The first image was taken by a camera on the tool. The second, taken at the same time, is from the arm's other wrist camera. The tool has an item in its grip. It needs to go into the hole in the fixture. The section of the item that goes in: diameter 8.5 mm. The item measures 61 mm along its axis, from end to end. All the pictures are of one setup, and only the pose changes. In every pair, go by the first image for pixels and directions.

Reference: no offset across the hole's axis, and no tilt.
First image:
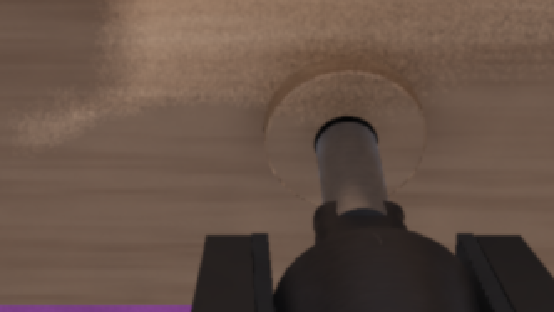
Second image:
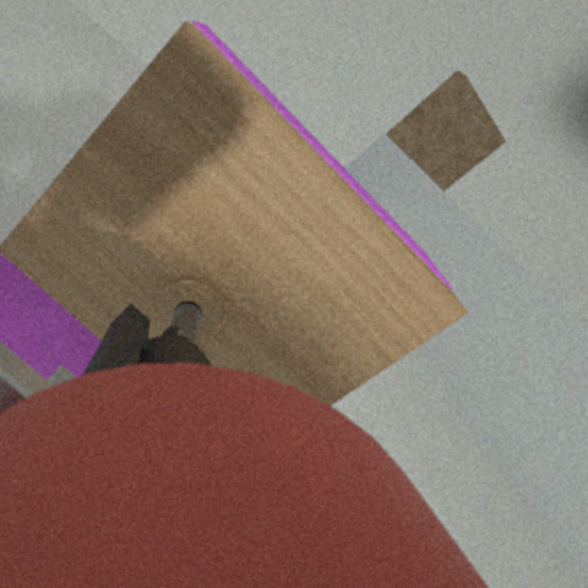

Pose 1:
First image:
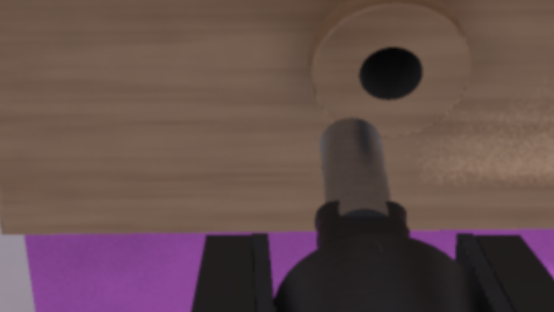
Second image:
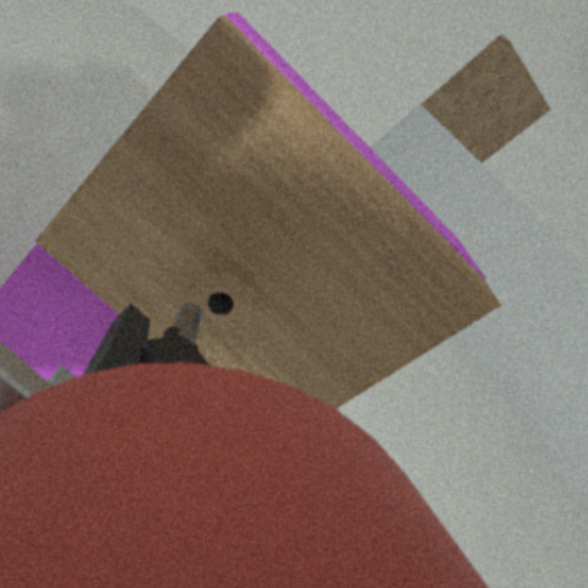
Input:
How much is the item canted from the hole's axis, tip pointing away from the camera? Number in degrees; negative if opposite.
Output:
2
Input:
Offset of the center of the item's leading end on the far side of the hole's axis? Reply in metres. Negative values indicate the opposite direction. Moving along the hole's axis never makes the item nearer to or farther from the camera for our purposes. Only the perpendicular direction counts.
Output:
0.004
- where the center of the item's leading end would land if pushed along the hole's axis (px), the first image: (345, 108)

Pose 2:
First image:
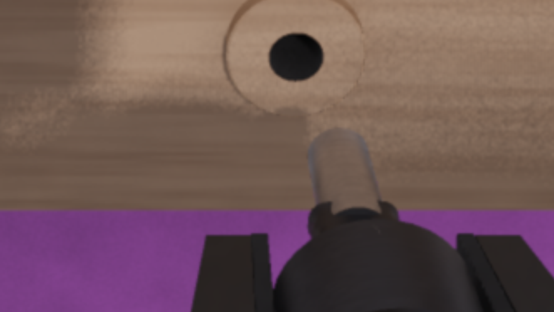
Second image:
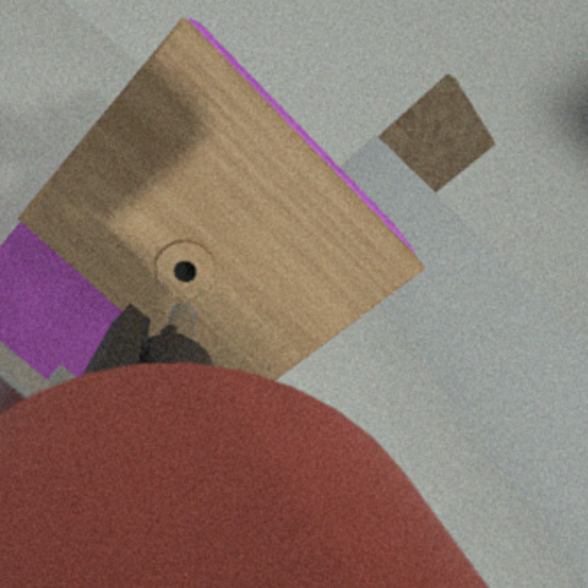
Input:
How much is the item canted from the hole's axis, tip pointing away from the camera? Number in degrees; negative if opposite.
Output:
2
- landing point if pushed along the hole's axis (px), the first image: (322, 54)

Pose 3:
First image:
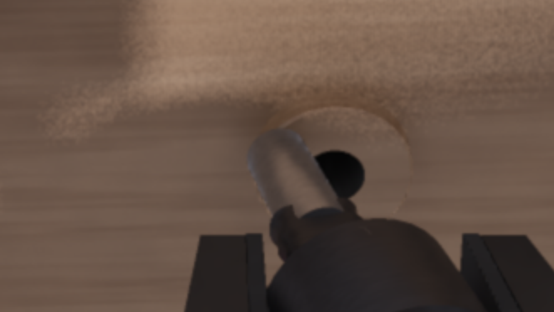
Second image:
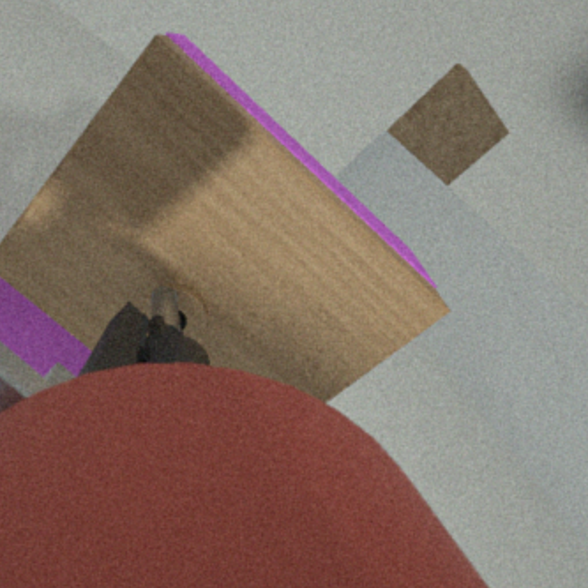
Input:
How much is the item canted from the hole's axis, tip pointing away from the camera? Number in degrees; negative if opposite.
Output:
0
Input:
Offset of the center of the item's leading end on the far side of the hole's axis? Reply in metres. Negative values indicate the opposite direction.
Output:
-0.006
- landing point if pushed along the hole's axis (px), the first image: (275, 148)
